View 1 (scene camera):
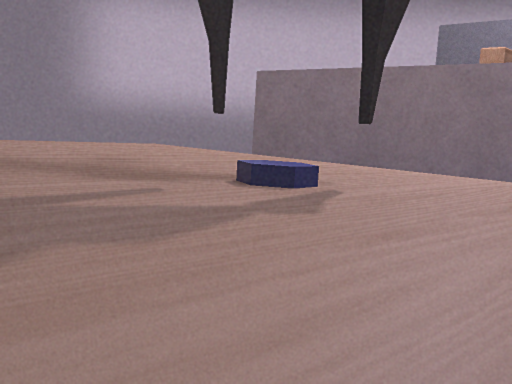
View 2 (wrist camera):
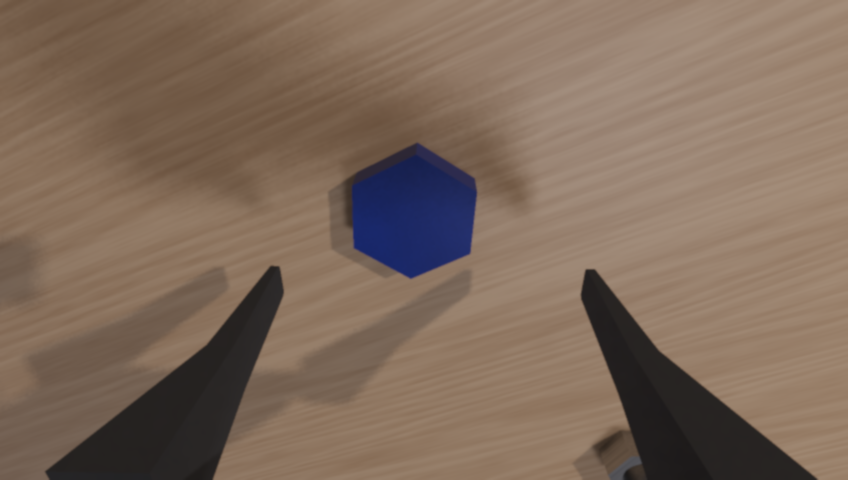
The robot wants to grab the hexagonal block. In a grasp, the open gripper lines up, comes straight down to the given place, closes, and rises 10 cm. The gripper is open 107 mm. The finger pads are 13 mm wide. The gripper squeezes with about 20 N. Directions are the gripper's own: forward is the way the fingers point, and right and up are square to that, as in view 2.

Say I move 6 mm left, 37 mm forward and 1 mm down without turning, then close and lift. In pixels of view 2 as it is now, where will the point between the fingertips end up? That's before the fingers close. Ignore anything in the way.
(416, 232)

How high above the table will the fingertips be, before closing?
7 mm

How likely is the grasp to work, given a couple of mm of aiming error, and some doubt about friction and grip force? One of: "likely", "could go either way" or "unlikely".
likely

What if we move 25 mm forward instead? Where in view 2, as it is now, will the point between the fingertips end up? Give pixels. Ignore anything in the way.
(432, 245)

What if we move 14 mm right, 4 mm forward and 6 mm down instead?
(468, 286)
